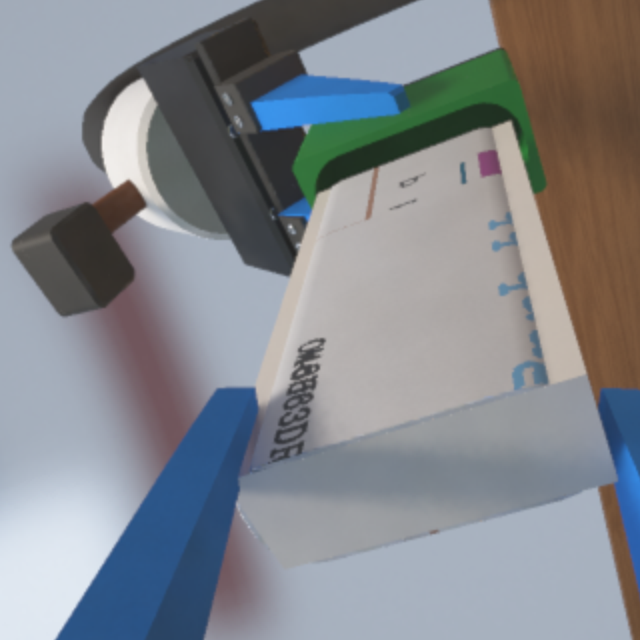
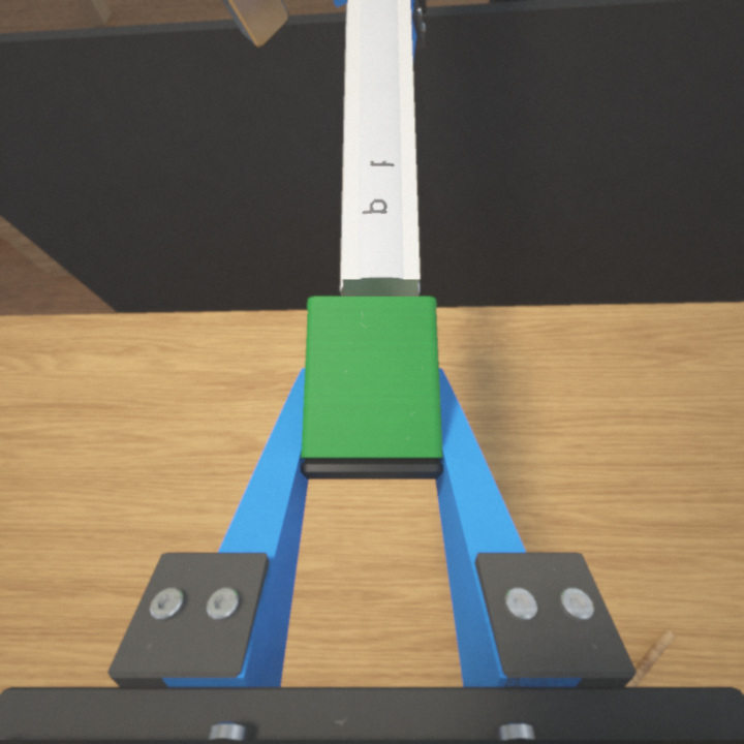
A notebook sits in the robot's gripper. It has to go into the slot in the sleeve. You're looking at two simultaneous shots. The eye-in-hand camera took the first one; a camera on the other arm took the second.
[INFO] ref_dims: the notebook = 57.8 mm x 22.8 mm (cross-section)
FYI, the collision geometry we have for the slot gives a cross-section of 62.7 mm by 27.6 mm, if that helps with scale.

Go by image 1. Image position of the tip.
(422, 193)

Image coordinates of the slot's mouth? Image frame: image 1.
(420, 176)

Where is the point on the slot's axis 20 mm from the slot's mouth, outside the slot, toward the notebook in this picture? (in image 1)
(419, 202)

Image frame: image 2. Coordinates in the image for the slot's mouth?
(371, 341)

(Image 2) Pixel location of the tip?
(378, 318)

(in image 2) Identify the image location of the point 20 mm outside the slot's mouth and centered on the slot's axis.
(371, 286)

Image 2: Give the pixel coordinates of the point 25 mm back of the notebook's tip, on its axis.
(378, 252)

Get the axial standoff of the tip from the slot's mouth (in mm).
8.1 mm

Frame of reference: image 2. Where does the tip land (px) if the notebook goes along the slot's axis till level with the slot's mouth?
(378, 341)

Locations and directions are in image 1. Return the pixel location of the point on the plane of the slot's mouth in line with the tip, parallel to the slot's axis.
(423, 183)

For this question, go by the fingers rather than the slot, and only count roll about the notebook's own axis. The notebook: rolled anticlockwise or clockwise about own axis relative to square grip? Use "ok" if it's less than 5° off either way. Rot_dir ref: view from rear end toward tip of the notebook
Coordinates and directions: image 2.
Anticlockwise

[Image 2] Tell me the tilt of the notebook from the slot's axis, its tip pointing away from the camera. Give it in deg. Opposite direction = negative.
0

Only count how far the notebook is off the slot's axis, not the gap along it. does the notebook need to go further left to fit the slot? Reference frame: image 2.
yes

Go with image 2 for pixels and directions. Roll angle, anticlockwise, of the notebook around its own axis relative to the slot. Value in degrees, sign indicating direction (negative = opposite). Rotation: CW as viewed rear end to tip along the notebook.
0

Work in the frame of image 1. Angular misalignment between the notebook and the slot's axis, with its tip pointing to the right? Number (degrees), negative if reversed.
0
